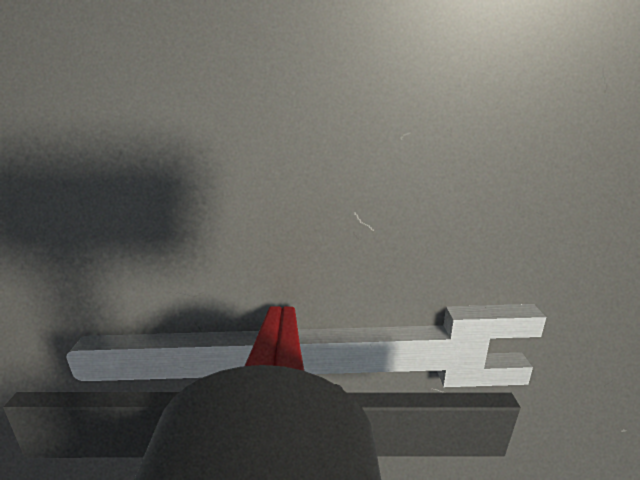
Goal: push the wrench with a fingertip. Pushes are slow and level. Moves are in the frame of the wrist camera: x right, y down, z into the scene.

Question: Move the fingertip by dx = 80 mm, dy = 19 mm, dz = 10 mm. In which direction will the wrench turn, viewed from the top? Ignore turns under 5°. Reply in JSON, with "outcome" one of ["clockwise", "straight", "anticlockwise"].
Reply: {"outcome": "clockwise"}

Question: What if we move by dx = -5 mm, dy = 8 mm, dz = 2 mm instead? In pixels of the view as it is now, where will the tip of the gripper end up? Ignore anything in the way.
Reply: (270, 330)
